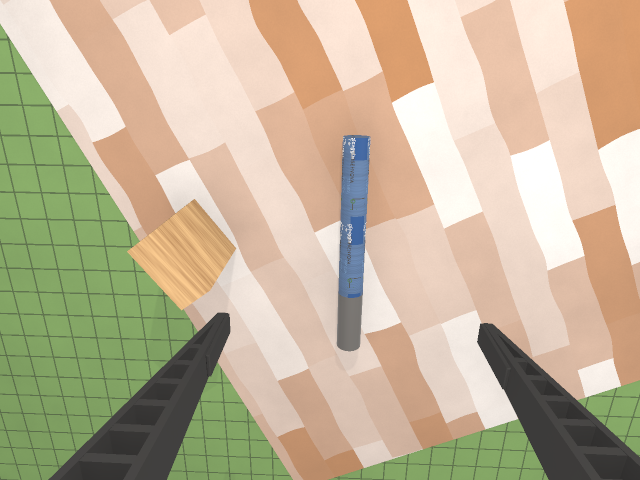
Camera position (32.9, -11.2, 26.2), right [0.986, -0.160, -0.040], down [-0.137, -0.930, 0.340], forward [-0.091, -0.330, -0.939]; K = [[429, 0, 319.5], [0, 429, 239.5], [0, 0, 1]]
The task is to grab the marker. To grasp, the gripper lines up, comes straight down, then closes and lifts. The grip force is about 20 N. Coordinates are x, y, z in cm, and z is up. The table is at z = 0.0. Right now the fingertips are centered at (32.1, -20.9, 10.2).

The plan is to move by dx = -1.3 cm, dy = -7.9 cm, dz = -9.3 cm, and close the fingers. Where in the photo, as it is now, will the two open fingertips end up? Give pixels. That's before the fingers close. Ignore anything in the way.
(269, 353) and (421, 359)

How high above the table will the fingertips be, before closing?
0.9 cm

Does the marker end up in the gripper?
No.

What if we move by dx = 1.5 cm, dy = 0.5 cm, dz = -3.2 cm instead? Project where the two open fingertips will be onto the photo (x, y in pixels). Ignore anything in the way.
(272, 276) and (489, 284)

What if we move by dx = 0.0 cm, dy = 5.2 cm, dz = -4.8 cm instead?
(229, 181) and (444, 188)
